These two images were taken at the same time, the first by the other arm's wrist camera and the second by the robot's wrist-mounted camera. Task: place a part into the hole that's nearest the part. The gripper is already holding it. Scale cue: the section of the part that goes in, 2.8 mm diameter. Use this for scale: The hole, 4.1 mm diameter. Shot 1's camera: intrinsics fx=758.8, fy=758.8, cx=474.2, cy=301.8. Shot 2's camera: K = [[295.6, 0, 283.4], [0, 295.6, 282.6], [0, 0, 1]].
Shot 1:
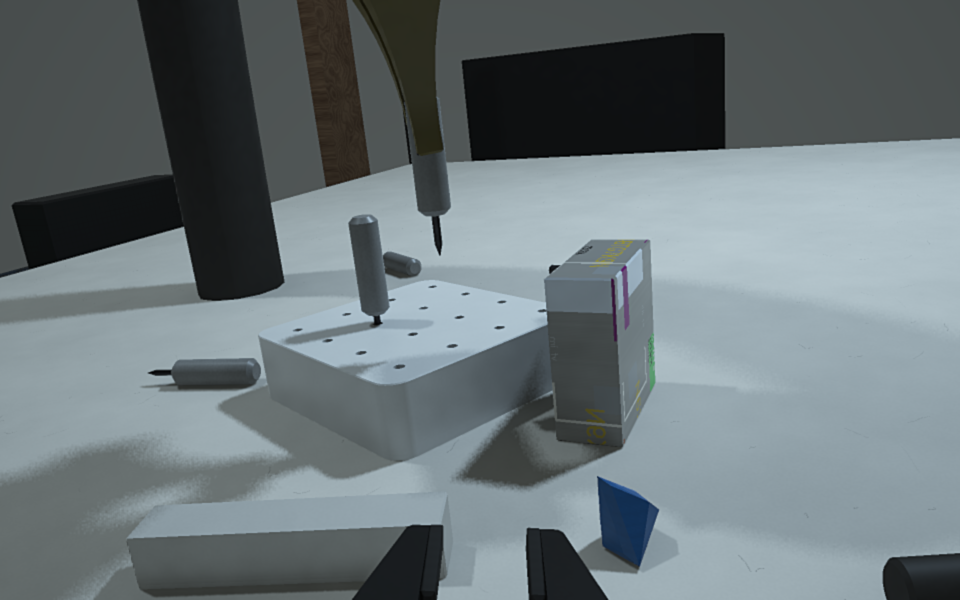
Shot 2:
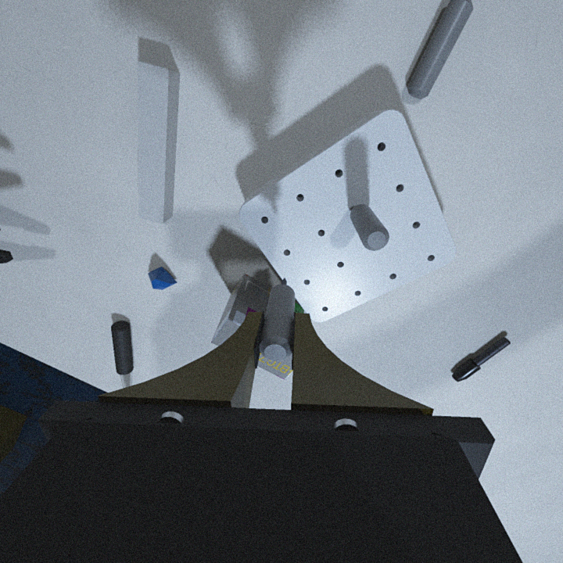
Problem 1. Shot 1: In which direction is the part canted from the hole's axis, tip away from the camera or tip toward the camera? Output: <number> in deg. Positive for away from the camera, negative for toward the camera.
0
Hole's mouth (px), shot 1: (452, 346)
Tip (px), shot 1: (439, 255)
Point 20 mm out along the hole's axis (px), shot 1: (445, 292)
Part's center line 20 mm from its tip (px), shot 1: (433, 198)
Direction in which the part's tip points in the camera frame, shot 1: [0.10, 0.95, 0.29]
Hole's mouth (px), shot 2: (286, 252)
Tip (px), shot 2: (284, 278)
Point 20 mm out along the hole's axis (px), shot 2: (285, 267)
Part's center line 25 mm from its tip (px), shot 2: (281, 305)
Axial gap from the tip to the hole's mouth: 33.2 mm
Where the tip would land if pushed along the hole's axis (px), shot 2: (287, 251)
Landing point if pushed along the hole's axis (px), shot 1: (450, 345)
